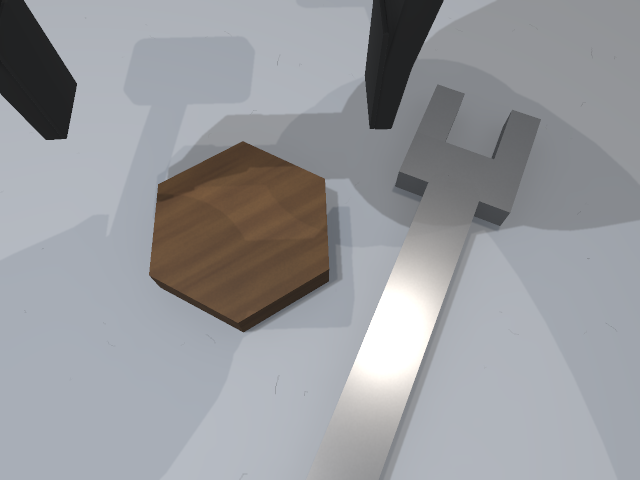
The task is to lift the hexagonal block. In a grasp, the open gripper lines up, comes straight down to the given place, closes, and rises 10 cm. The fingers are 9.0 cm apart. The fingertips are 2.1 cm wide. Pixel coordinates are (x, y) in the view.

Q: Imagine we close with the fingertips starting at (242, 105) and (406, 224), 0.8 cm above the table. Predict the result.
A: A finger hits the wrench on the way in.
